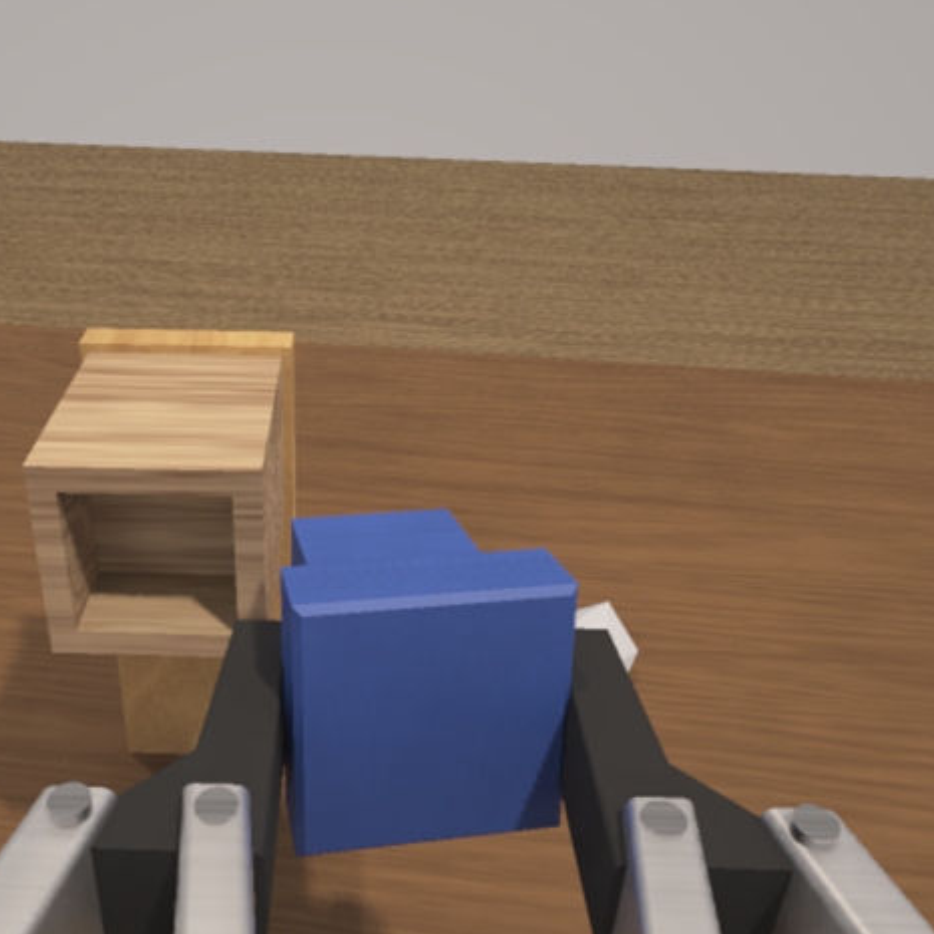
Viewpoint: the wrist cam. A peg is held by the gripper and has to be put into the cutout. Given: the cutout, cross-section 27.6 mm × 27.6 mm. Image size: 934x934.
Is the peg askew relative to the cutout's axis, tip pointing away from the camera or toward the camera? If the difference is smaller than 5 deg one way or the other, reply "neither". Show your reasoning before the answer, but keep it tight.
Tip at (369, 586)
30 mm back along its center line: (415, 684)
If it were straight, that would be at (369, 724)
The difference has a component of 40.3 px toward the camera
At about 5.91 px/mm, that's 40.3 / 5.91 = 6.8 mm
Its back end leans asin(6.8 / 30) = 13° that way, so its tip points away from the camera
So: away
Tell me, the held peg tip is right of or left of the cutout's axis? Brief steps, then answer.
Tip at (369, 586), cutout at (150, 567)
Gap along the axis ≈ 5.9 mm
Pushed straight in, it lands at (369, 564)
Its miss has a component of 215.4 px right
Scale that way ≈ 6.2 px/mm
Offset = 215.4 / 6.2 = 34.7 mm
So: right
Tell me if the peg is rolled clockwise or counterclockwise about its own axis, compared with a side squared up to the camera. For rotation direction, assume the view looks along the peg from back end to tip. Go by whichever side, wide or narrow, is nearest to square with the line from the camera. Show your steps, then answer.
Across its tip, its midline runs from (292, 592) to (444, 580)
Square to the camera, that would run from (299, 620) to (439, 553)
So it's rolled about 23° clockwise
So: clockwise
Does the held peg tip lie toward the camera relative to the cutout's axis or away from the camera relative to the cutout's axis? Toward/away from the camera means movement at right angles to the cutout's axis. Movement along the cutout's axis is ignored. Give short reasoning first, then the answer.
Tip at (369, 586), cutout at (150, 567)
Gap along the axis ≈ 5.9 mm
Pushed straight in, it lands at (369, 564)
Its miss has a component of 34.8 px toward the camera
Scale that way ≈ 5.05 px/mm
Offset = 34.8 / 5.05 = 6.9 mm
So: toward
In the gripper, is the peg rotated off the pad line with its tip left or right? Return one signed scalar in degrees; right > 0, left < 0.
-11
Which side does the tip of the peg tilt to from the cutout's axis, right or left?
left
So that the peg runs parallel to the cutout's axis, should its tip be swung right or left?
right
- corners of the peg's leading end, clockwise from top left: (290, 518), (447, 508), (442, 649), (293, 662)
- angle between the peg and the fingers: 16 deg
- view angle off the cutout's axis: 37 deg
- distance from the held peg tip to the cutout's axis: 35.4 mm
